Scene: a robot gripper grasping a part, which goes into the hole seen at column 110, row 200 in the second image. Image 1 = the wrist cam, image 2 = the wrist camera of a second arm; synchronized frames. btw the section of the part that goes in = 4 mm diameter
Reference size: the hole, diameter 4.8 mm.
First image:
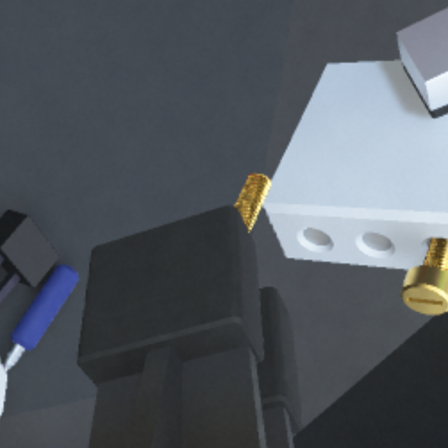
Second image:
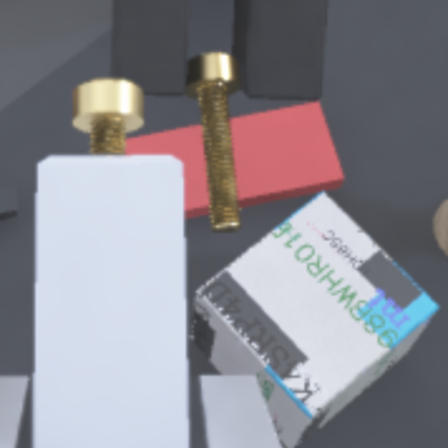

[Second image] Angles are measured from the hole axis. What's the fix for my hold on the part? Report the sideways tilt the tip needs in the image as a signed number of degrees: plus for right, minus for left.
-4°

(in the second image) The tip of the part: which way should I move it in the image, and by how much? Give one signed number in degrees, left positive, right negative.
4°

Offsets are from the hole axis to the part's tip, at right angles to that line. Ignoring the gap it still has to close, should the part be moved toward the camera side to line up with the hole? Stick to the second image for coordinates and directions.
Yes

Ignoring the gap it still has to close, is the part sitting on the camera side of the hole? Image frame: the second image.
No
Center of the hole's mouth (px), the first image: (375,245)
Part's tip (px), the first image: (260,180)
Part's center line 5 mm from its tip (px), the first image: (248,205)
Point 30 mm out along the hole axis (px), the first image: (315,405)
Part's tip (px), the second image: (226,229)
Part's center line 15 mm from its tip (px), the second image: (215,120)
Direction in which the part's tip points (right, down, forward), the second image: [0.07, 0.96, -0.29]
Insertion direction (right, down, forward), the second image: [0.00, 0.97, -0.26]
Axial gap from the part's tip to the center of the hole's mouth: 0.3 mm
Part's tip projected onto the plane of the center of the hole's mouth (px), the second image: (226,231)
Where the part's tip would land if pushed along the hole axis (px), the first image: (260,179)

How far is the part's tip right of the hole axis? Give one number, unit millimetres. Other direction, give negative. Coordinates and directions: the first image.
-21.0
